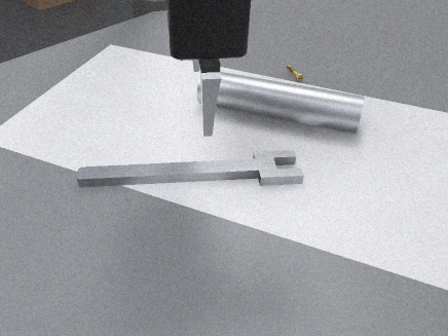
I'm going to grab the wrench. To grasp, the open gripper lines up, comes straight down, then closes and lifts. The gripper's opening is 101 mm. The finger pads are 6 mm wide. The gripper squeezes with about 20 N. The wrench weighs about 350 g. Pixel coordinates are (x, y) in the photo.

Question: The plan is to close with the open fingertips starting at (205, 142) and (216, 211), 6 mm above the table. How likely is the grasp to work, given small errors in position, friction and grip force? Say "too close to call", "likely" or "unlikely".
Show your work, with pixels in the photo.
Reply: Way in: clear.
The fingers overlap it by 4 mm from their tips.
Width at the pads: 17 mm
Once gripped, the pads press on it head-on.
Weight: about 350 g
Center of mass: (199, 171), 11 mm horizontally from the middle of where it's gripped
The pads can hold that.
Answer: likely
